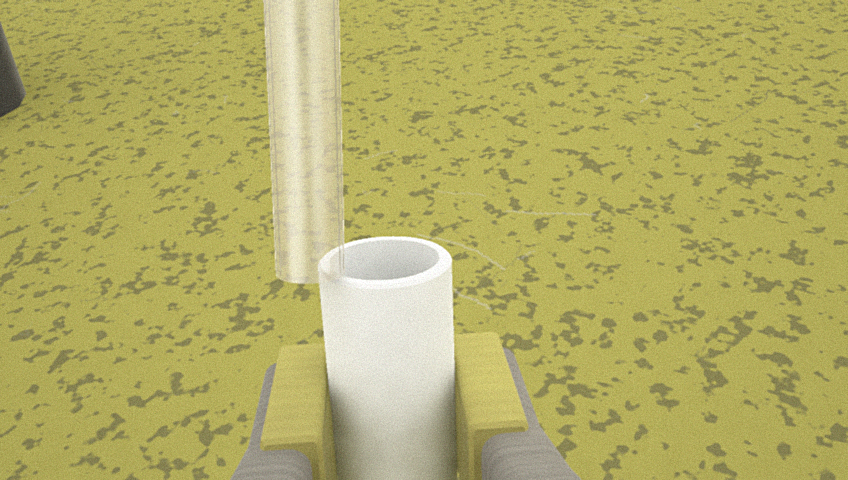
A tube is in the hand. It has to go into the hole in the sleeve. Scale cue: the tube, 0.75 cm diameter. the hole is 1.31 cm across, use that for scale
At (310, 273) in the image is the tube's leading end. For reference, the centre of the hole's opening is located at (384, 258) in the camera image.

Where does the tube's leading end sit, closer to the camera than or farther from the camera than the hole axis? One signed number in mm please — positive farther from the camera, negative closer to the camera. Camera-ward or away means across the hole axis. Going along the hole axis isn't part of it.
-5.1

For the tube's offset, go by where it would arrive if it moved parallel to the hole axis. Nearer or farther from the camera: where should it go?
farther

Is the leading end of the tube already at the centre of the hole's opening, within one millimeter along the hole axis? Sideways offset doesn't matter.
Yes

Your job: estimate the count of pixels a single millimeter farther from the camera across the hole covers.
3.1

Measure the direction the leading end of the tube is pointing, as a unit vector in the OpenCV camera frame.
[0.00, 0.97, 0.25]

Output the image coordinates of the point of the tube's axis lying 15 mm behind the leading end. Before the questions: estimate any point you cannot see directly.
(306, 137)

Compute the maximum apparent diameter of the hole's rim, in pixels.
111

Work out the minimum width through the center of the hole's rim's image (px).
41

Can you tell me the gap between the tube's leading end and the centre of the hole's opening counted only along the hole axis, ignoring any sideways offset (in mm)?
1.0

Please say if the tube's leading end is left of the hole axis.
Yes

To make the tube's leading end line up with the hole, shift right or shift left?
Right

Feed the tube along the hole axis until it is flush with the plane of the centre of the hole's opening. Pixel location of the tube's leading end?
(311, 281)

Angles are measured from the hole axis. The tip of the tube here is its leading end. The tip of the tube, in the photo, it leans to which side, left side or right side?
left

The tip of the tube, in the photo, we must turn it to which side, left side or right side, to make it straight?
right

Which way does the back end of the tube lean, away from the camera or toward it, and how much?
Away from the camera, 6 degrees.

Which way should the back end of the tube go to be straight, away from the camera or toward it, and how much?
Toward the camera, 6 degrees.
